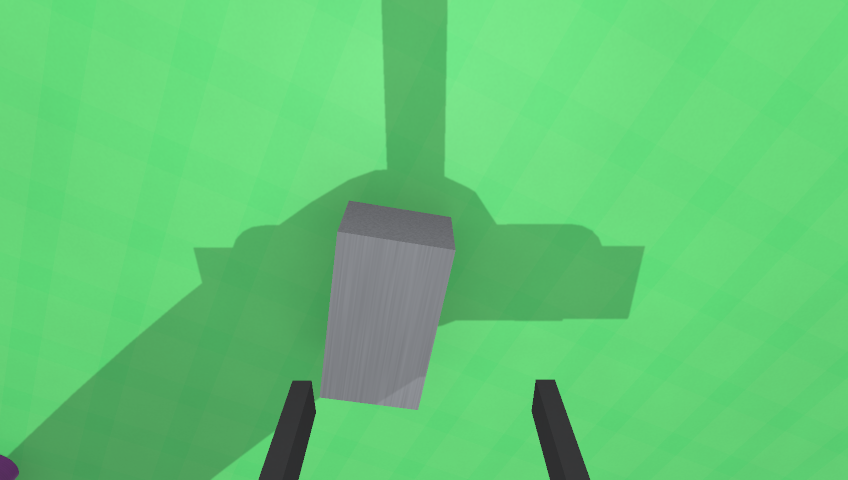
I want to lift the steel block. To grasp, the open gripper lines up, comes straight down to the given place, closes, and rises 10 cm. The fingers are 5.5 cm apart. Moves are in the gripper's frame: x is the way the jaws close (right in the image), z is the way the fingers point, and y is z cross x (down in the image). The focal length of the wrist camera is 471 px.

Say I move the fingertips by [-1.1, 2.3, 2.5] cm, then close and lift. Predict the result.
It slips out as the fingers close.

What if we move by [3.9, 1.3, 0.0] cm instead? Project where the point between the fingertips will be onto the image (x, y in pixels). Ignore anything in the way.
[571, 427]

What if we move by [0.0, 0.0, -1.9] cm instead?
[424, 458]

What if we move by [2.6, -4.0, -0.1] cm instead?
[547, 253]

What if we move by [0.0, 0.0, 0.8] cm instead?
[423, 370]

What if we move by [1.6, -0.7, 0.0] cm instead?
[487, 372]

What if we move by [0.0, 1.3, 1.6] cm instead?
[423, 385]
